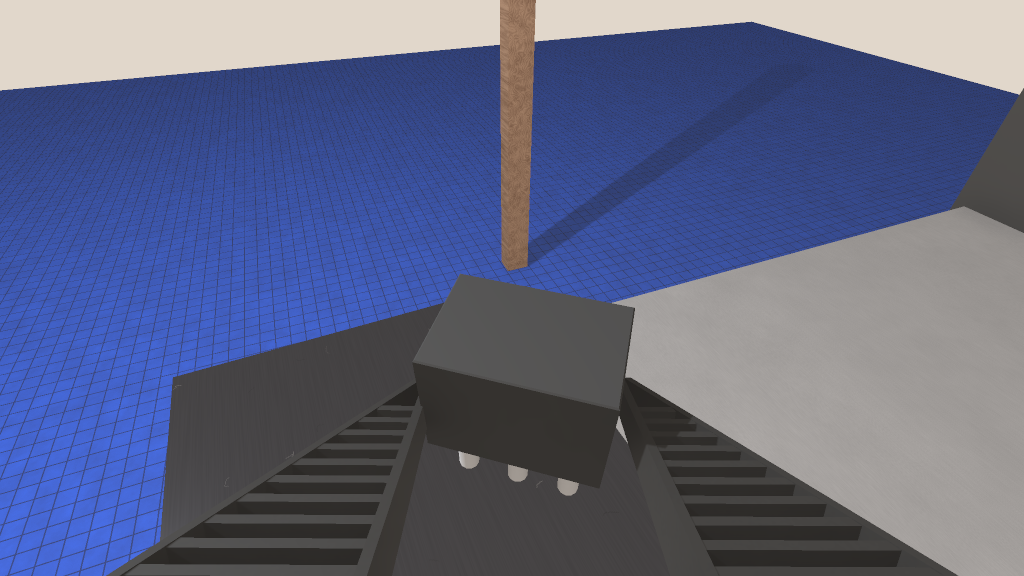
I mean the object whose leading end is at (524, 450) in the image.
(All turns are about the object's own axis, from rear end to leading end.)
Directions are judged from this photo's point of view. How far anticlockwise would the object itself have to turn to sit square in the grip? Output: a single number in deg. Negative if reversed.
15.6

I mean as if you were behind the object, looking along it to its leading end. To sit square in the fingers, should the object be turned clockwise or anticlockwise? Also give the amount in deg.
anticlockwise, 15.6°

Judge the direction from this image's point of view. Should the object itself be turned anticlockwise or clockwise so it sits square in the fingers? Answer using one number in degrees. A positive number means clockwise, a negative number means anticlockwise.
-15.6
